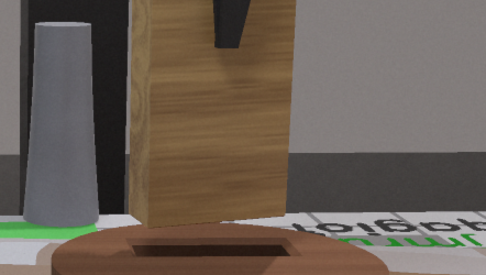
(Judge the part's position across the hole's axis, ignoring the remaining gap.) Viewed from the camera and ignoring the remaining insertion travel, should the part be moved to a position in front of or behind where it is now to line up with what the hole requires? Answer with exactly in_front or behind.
behind
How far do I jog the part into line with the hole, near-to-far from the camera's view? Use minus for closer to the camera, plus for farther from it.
+3.1 mm
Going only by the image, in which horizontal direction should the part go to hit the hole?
Rightward
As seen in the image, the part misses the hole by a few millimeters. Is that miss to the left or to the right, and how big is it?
To the left, 2.0 mm
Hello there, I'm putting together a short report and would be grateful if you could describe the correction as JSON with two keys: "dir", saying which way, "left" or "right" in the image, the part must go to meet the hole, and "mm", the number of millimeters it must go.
{"dir": "right", "mm": 2.0}
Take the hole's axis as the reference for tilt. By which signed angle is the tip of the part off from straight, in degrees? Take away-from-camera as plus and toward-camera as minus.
+2.7°
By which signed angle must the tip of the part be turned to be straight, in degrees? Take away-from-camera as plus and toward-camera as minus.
-2.7°
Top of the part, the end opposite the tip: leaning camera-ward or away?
Camera-ward
